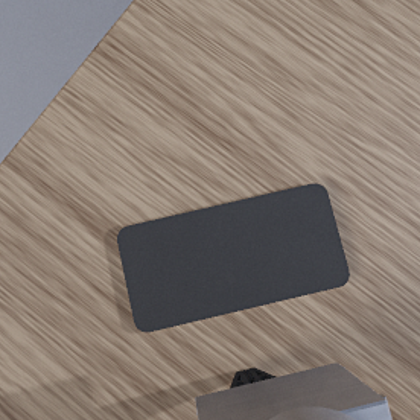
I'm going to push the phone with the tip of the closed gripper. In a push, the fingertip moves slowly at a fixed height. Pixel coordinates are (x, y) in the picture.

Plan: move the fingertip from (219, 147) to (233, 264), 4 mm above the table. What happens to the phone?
It slides along with almost no turn.
